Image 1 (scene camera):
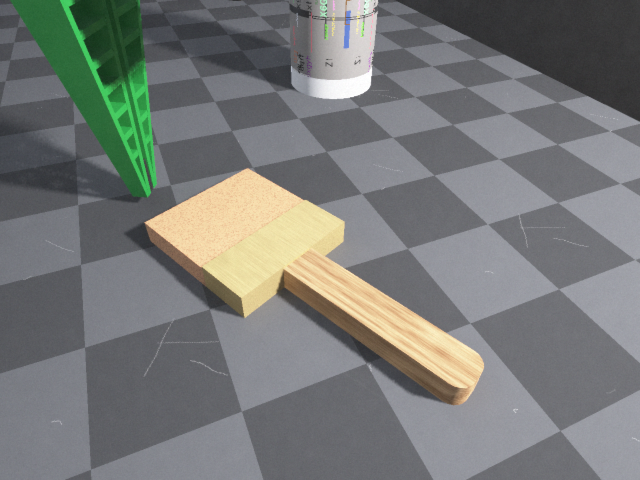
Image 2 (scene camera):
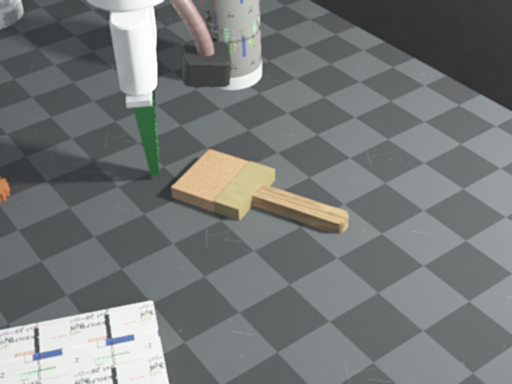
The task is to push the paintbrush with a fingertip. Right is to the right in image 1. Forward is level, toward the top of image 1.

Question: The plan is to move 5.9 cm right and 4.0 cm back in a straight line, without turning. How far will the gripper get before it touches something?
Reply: About 2.4 cm
